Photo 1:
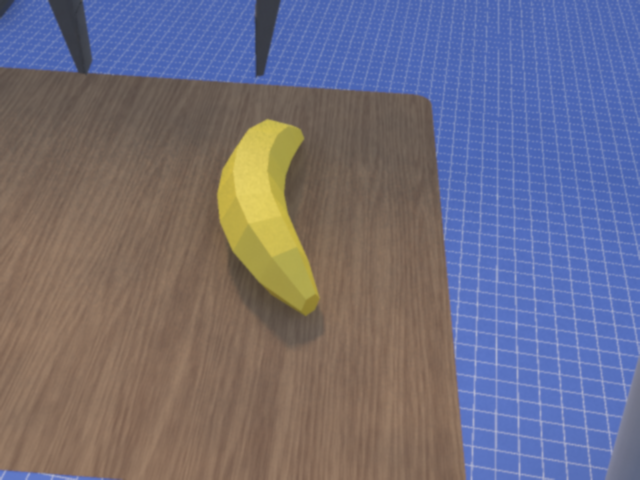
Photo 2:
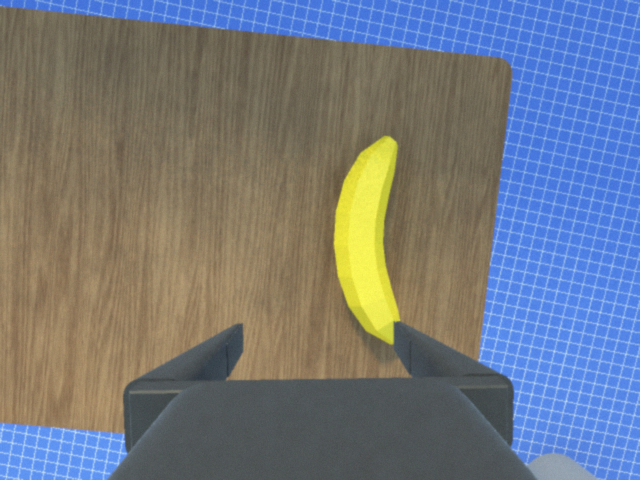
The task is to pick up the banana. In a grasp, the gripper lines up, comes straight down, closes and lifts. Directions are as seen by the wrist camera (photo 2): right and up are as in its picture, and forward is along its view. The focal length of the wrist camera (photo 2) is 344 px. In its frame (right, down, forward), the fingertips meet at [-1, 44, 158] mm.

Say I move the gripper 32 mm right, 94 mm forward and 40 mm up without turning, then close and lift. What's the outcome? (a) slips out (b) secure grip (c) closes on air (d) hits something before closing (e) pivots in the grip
b

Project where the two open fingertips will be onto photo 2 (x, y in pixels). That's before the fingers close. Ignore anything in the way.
[315, 245] and [409, 244]
